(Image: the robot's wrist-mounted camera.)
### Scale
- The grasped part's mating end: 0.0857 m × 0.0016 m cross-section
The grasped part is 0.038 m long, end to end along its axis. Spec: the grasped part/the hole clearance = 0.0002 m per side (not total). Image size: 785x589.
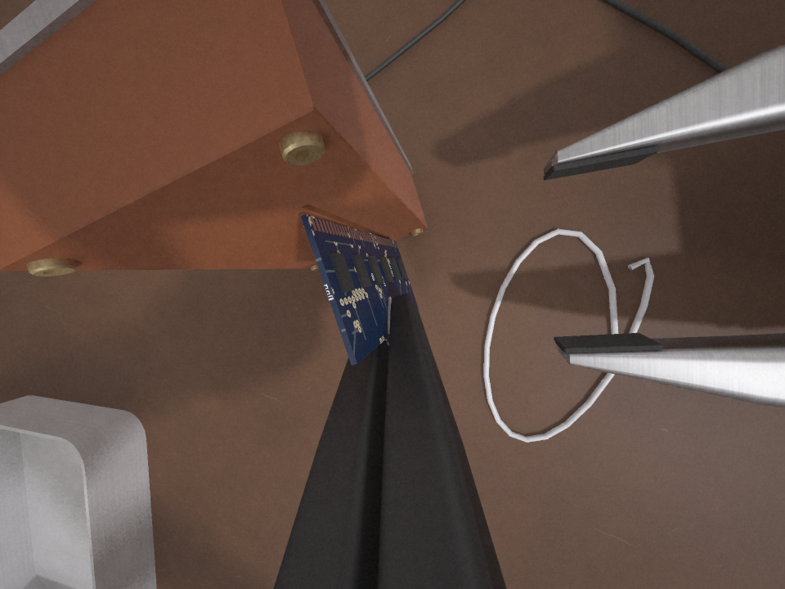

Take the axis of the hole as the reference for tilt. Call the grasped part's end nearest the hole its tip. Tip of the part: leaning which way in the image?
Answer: Left
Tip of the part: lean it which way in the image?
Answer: Right
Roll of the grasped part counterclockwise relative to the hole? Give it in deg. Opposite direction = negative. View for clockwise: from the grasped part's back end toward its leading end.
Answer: 1.5
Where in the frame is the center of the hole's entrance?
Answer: (364, 228)
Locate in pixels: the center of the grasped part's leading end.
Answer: (365, 232)
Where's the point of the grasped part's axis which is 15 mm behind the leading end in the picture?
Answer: (378, 270)
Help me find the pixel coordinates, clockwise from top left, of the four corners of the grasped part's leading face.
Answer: (305, 217), (310, 214), (394, 240), (391, 241)
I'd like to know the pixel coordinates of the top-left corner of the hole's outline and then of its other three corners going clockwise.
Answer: (304, 208), (311, 205), (392, 238), (389, 239)
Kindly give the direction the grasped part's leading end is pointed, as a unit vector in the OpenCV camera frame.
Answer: [-0.32, -0.95, -0.01]
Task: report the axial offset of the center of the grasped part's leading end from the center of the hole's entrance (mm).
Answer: 1.7 mm
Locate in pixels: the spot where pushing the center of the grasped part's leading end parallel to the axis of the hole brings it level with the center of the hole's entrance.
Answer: (364, 228)
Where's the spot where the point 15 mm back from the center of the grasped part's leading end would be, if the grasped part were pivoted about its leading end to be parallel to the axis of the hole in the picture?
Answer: (377, 271)
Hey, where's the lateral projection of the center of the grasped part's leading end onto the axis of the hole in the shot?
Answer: (365, 232)
